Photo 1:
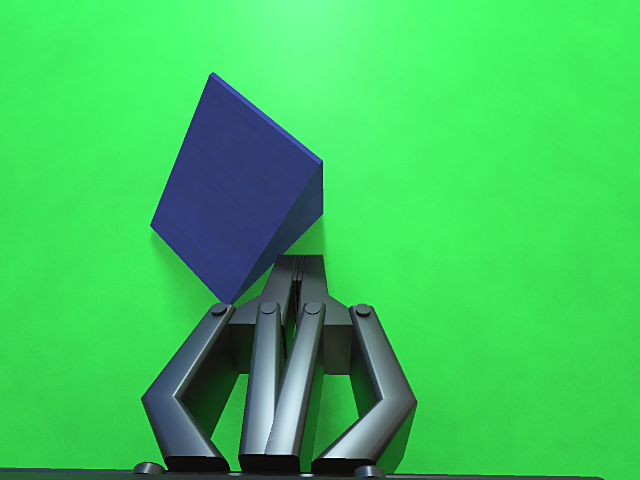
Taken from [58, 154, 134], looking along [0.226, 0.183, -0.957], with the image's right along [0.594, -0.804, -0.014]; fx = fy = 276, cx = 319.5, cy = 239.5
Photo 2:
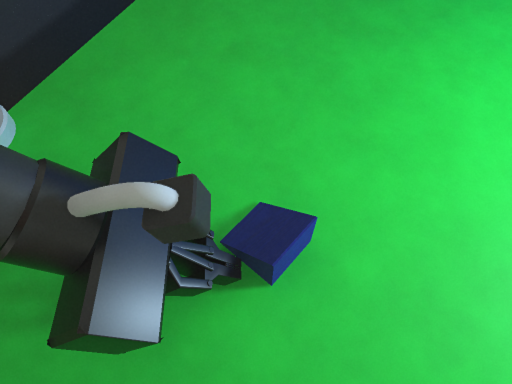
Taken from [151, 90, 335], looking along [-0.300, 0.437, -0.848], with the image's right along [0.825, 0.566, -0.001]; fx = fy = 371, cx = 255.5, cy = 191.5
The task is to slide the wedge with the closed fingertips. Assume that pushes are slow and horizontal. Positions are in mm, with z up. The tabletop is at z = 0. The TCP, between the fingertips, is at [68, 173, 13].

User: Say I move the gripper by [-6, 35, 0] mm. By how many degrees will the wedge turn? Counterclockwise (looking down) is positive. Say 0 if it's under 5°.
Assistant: -32

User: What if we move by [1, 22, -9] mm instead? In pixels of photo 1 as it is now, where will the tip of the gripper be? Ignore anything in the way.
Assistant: [268, 251]
